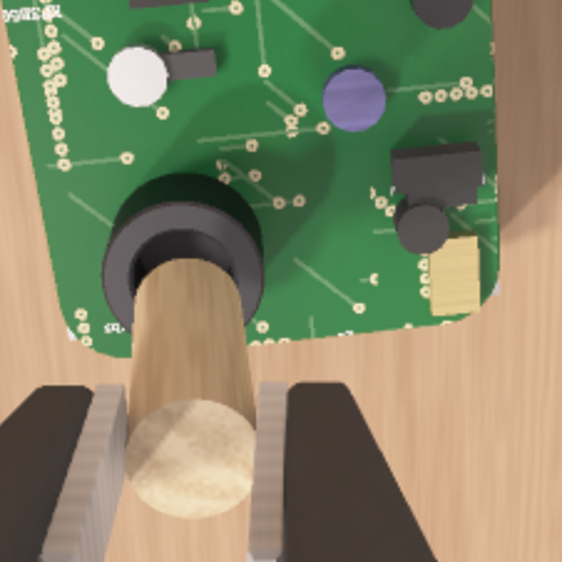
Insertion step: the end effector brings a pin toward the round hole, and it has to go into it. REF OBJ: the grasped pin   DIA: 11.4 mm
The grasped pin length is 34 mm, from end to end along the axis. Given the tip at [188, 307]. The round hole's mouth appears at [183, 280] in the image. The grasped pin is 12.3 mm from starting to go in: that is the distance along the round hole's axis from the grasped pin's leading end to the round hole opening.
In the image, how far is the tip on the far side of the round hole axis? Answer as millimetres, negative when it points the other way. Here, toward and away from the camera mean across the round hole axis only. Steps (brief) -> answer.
Tip at [188, 307], round hole at [183, 280]
Gap along the axis ≈ 12.3 mm
Pushed straight in, it lands at [191, 268]
Its miss has a component of 12.9 px nearer to the camera
Scale that way ≈ 7.97 px/mm
Offset = 12.9 / 7.97 = 1.6 mm
Answer: -1.6
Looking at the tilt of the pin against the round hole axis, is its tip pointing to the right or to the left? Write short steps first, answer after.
Tip at [188, 307]
30 mm back along its center line: [193, 438]
If it were straight, that would be at [175, 439]
The difference has a component of 17.1 px to the right
At about 11.63 px/mm, that's 17.1 / 11.63 = 1.5 mm
Its tail end leans asin(1.5 / 30) = 3° that way, so its tip points to the left
Answer: Left
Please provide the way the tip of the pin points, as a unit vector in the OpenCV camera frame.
[-0.13, -0.41, 0.90]
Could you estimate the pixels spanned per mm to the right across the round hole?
8.6
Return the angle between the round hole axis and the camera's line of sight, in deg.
21°
